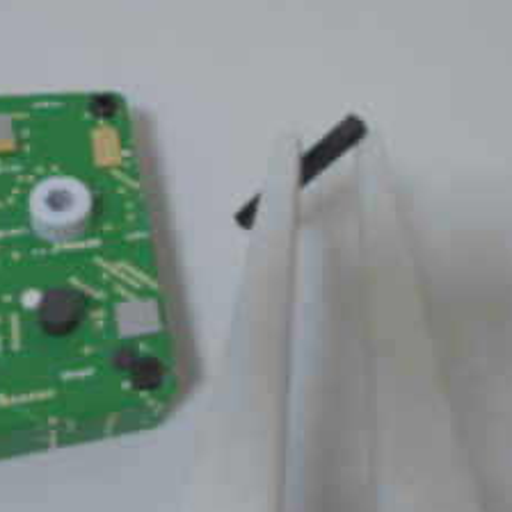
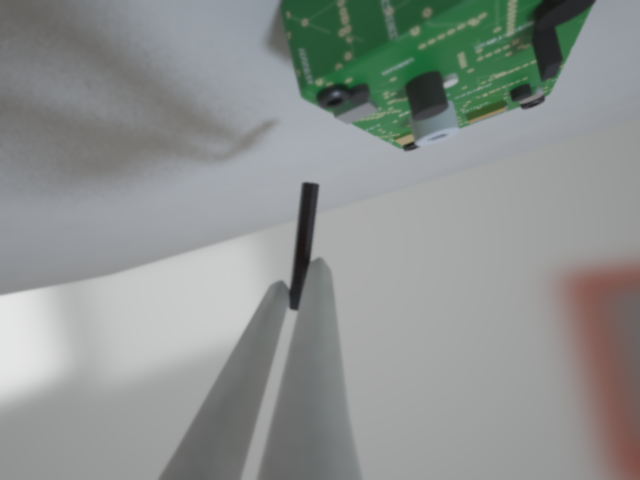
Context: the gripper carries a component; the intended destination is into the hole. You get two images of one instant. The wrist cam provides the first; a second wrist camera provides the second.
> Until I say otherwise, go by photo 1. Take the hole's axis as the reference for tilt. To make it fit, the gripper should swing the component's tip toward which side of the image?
Right
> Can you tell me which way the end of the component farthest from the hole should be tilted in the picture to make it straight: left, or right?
Left
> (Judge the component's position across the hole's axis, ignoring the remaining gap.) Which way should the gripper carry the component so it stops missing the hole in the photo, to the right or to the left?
It should carry it to the left.
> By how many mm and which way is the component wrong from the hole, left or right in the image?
36.3 mm right
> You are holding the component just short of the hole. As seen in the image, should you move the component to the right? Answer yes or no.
No
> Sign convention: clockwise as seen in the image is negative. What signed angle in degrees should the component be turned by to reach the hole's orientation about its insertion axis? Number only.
16
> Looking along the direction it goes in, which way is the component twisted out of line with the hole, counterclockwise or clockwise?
It's twisted 16° clockwise out of line.
